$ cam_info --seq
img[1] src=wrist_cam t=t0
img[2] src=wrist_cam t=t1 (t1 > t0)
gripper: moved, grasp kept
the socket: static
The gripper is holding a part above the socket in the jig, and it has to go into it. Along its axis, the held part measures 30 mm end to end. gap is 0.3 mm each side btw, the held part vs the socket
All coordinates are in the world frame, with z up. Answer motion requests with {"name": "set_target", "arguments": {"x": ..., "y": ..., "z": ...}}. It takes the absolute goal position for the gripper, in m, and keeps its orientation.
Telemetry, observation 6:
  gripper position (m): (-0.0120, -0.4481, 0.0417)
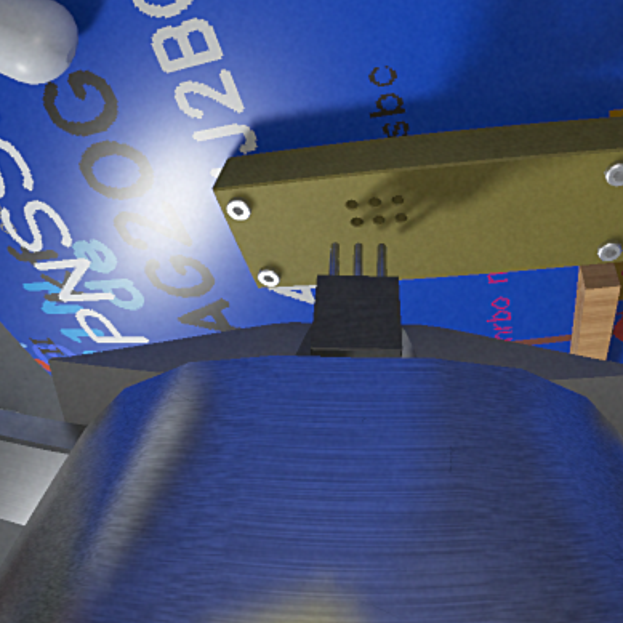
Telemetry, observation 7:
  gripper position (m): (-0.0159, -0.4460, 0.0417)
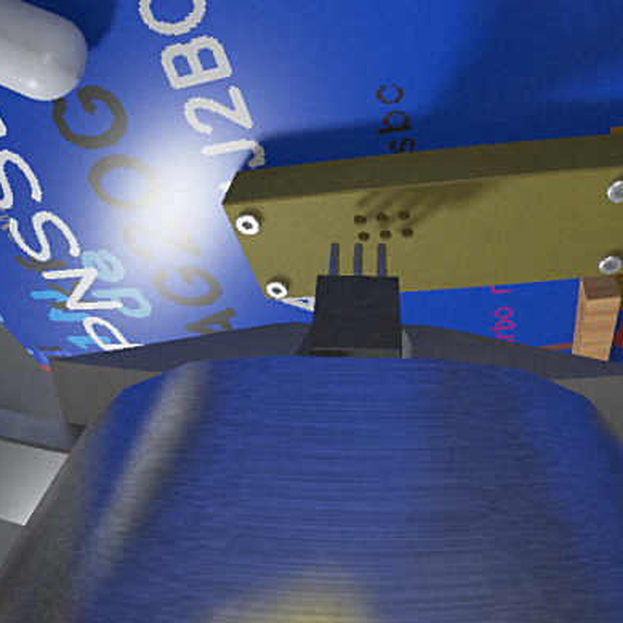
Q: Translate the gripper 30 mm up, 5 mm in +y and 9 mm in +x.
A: {"name": "set_target", "arguments": {"x": -0.0069, "y": -0.4410, "z": 0.0717}}

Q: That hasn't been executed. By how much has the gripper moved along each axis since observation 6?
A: (-0.0039, 0.0021, 0.0000)
